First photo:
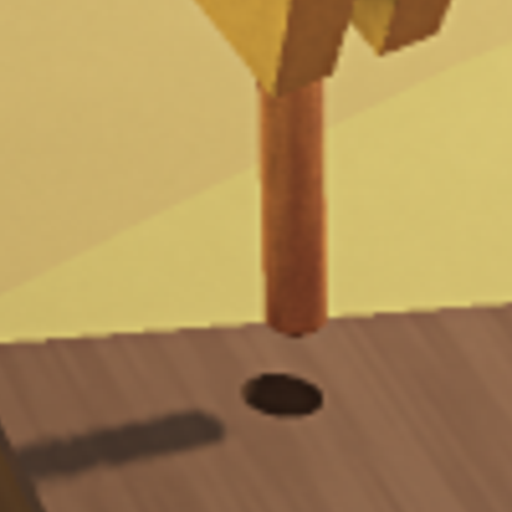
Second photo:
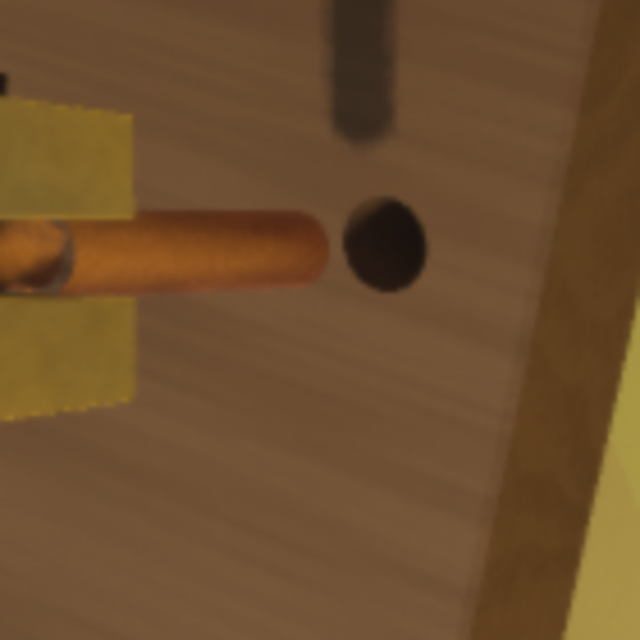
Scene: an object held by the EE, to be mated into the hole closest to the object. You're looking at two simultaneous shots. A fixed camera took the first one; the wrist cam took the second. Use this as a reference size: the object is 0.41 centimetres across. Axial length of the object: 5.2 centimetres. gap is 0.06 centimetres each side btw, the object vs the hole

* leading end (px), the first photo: (296, 322)
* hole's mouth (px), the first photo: (282, 395)
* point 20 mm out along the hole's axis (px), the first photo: (314, 123)
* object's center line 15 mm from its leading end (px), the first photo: (291, 123)
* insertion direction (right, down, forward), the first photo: [-0.05, 0.90, 0.44]
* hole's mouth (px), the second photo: (384, 244)
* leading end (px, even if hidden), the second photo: (300, 249)
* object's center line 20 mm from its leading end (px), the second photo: (78, 253)
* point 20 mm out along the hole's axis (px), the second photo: (183, 307)
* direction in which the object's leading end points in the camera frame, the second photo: [0.49, -0.09, 0.87]
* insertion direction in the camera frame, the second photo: [0.49, -0.24, 0.84]
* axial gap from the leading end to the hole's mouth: 7 mm
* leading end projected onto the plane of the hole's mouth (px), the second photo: (361, 231)
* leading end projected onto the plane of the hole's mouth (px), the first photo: (285, 408)

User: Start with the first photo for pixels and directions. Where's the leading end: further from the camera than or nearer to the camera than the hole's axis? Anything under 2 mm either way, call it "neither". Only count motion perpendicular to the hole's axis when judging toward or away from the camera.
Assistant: neither

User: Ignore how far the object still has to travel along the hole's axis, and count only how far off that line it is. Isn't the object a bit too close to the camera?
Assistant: Yes

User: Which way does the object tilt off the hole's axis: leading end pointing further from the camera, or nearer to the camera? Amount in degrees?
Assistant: further, 5°

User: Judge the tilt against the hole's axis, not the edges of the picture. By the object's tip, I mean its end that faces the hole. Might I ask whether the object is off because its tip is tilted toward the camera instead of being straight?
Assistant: No

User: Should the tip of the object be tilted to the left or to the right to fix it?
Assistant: The tip should be tilted to the left.

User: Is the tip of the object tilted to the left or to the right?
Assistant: The tip is tilted to the right.

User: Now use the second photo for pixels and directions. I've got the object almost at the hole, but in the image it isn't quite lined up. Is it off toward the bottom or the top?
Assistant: top

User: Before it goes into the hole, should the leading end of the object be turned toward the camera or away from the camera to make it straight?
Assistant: toward

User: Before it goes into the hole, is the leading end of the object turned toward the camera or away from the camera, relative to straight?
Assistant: away
